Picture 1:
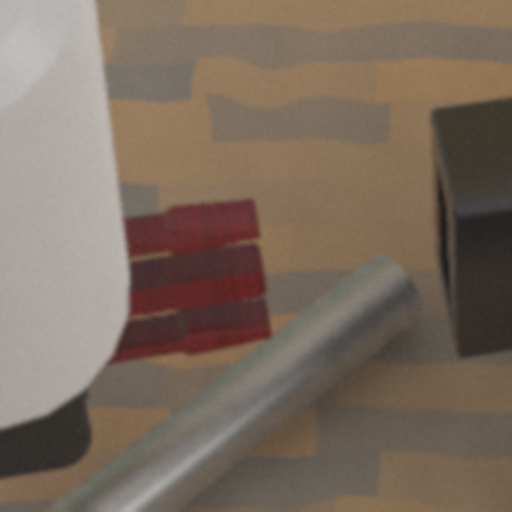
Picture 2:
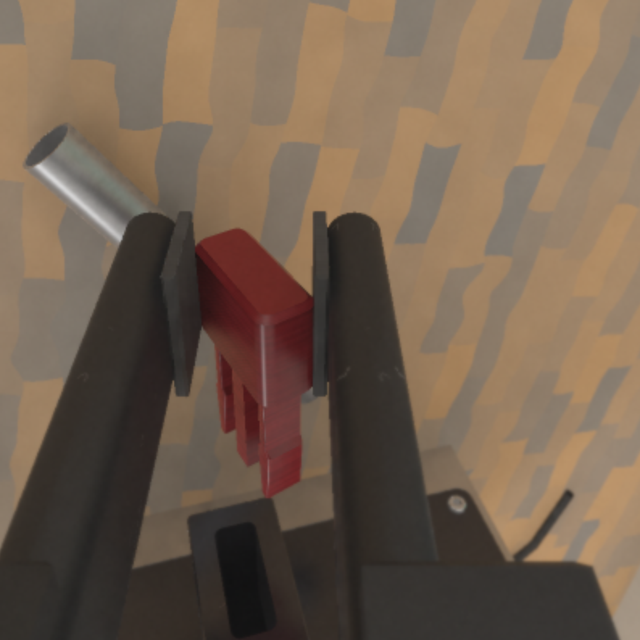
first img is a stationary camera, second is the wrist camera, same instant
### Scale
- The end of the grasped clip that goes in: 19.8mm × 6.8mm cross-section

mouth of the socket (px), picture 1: (443, 235)
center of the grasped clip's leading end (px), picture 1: (263, 268)
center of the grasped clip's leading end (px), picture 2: (259, 452)
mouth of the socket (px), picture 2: (244, 576)
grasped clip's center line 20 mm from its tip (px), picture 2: (255, 372)
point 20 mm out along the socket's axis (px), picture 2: (239, 508)
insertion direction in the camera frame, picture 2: [0.00, 0.87, 0.50]
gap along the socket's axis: 23.0 mm
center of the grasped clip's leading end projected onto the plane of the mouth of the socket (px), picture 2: (262, 531)
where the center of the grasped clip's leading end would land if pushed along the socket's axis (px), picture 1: (438, 241)
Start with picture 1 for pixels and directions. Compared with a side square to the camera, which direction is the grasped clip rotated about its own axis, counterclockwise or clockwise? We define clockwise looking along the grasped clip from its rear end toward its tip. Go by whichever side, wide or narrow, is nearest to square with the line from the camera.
clockwise
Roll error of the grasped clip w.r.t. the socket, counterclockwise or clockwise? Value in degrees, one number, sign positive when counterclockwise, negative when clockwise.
17
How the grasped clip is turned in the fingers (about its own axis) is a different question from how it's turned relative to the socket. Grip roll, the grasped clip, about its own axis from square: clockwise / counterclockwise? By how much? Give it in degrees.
32° counterclockwise
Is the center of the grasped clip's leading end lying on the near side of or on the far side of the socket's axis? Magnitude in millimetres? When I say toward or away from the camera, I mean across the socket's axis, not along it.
9.4 mm to the far side
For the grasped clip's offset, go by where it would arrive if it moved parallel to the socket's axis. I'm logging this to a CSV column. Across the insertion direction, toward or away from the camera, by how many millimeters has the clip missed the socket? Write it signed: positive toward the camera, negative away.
-9.4
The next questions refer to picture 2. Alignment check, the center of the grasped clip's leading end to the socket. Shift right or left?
left
